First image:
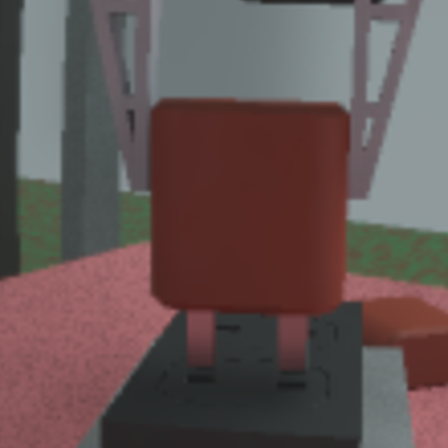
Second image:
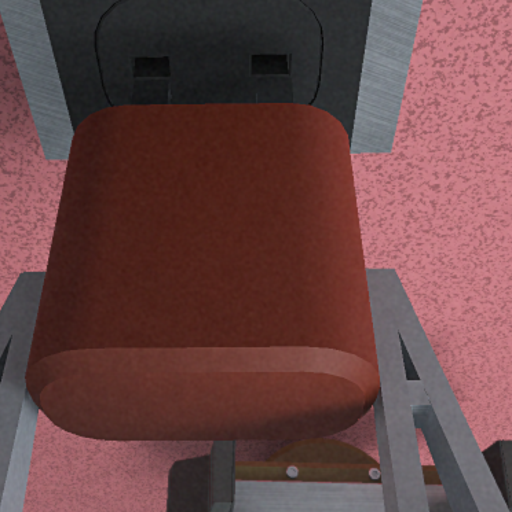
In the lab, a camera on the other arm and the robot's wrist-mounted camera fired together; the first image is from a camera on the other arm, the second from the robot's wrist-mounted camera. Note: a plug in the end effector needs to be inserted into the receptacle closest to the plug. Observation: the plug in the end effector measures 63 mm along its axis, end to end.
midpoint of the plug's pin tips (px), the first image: (247, 368)
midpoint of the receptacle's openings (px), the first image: (245, 381)
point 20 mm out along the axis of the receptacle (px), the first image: (246, 302)
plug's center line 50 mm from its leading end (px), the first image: (249, 158)
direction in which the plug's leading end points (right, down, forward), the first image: [-0.04, 0.99, 0.13]
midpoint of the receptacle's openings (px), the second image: (210, 67)
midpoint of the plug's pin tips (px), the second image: (213, 85)
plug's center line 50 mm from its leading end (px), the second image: (206, 320)
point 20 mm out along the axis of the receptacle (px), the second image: (209, 144)
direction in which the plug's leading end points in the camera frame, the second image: [0.00, -0.78, 0.63]
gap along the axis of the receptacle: 4.0 mm
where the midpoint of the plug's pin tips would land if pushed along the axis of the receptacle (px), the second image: (213, 71)
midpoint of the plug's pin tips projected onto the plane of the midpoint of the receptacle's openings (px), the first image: (247, 383)

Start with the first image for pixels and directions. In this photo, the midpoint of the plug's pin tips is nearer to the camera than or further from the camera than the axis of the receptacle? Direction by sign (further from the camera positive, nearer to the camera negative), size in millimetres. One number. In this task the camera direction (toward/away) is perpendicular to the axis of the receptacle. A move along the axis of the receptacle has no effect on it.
-1.1
